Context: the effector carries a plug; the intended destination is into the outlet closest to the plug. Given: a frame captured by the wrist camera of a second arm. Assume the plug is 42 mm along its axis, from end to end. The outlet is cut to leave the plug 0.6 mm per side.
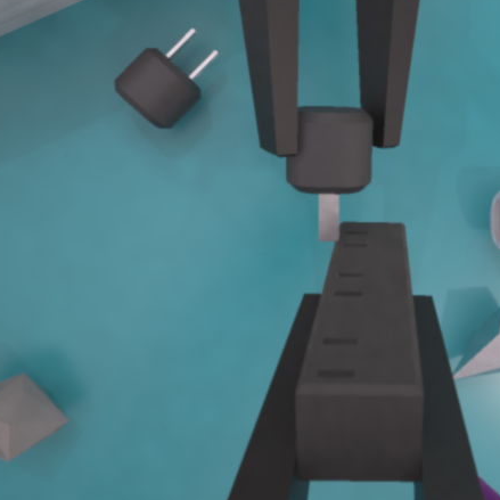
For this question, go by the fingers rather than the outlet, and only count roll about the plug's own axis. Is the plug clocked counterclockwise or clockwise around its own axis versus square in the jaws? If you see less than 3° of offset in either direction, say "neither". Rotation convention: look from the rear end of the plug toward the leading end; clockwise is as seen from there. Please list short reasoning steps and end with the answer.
Across its leading end, its midline runs from (319, 235) to (338, 235)
Square in the fingers, that would run from (320, 236) to (337, 233)
So it's rolled about 28° clockwise
=> clockwise

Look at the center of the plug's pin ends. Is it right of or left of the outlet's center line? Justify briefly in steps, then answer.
Leading end at (329, 235), outlet at (356, 238)
Gap along the axis ≈ 0.5 mm
Pushed straight in, it lands at (329, 236)
Its miss has a component of 27.0 px left
Scale that way ≈ 2.99 px/mm
Offset = 27.0 / 2.99 = 9.0 mm
=> left

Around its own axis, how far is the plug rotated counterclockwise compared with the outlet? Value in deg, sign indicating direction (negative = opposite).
4

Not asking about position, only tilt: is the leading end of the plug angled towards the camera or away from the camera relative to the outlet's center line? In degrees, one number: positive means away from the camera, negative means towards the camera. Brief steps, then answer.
If it were straight, the plug would be seen about 71° from end-on
It's seen about 72° from end-on
Its rear end leans 72 - 71 = 1° away from the camera, so its leading end points towards the camera
=> -1
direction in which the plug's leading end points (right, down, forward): [-0.03, 0.96, 0.27]
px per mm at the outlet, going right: 3.0
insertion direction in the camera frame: [-0.02, 0.96, 0.29]
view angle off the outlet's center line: 71°
